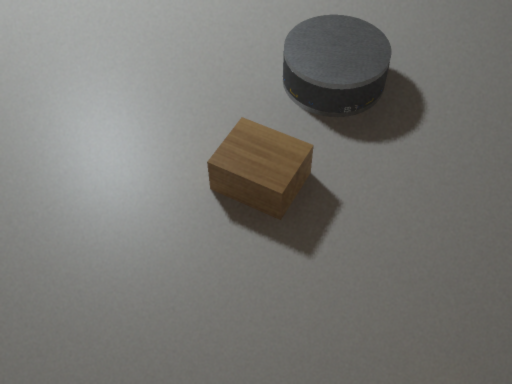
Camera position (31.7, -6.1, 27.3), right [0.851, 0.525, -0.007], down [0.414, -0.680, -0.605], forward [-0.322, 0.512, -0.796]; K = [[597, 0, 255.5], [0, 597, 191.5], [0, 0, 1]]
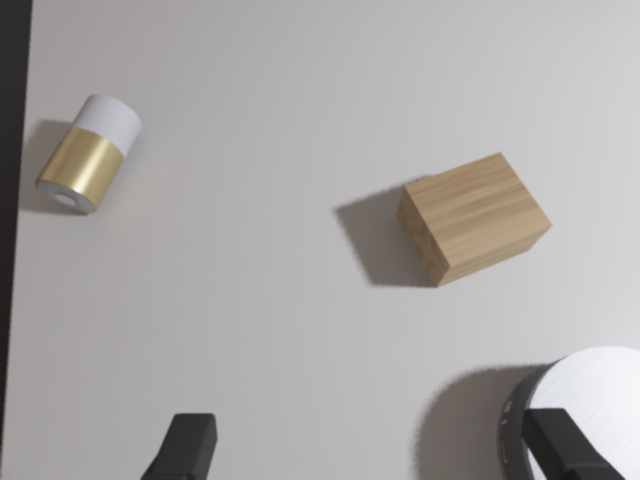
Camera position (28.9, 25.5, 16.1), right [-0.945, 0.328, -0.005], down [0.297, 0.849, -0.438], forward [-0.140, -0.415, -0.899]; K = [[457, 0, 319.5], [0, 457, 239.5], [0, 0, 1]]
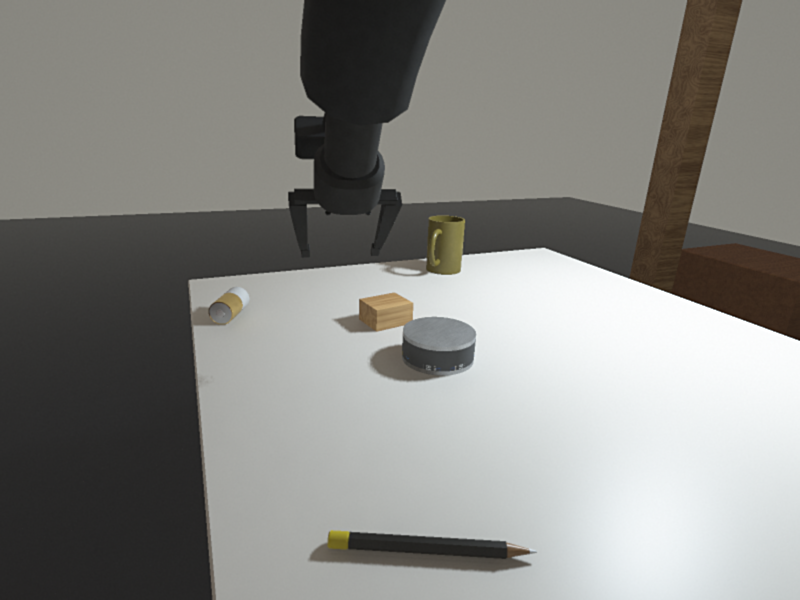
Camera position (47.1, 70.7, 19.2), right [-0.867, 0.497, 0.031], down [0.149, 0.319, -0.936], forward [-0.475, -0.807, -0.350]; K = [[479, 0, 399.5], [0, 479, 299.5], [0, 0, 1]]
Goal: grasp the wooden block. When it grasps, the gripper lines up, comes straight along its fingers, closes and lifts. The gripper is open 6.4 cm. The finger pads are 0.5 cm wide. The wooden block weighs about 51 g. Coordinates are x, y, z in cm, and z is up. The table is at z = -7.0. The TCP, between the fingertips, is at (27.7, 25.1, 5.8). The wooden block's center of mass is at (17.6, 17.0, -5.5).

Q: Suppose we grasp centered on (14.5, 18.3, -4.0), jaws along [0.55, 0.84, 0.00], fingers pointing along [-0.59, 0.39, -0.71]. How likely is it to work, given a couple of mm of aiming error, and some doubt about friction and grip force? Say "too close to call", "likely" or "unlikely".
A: unlikely
